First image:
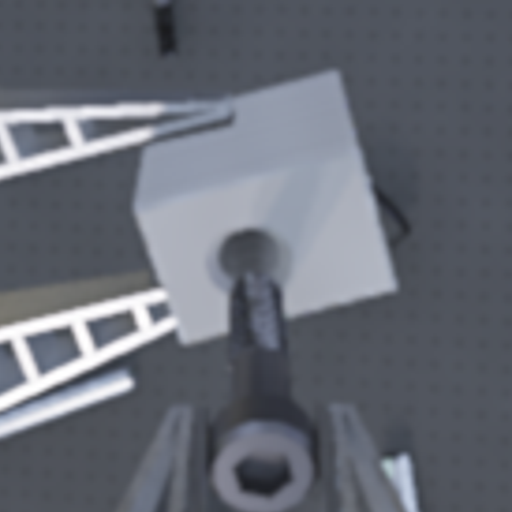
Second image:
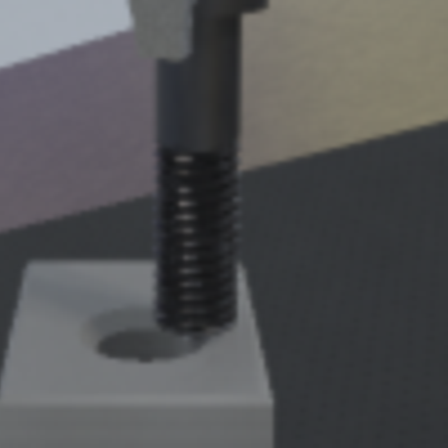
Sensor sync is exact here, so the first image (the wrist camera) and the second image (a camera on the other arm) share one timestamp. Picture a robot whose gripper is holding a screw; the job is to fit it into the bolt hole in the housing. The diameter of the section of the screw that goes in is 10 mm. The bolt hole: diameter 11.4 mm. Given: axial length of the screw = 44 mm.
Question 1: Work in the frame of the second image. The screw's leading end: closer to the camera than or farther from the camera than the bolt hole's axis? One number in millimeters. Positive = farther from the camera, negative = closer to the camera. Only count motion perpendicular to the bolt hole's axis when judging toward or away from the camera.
-0.3

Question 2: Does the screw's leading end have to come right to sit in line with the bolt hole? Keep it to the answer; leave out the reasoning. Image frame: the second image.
No

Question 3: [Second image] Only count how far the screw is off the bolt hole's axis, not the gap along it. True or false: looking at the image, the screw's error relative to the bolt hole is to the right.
True

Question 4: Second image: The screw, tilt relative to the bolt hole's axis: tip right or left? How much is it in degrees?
0°

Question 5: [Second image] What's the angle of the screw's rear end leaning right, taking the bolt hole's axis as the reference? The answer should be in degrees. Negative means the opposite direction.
0
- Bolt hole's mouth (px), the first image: (249, 262)
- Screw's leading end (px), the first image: (256, 296)
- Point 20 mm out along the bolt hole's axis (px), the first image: (251, 328)
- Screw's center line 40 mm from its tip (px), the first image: (262, 453)
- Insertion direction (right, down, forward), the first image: [-0.04, -0.32, 0.95]
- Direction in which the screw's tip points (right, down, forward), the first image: [-0.04, -0.32, 0.95]
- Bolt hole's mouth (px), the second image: (144, 332)
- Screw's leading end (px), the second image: (195, 320)
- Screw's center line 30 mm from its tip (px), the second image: (198, 66)
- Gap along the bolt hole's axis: 1.7 mm
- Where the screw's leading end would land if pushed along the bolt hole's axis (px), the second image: (195, 334)
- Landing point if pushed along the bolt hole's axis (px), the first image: (255, 290)
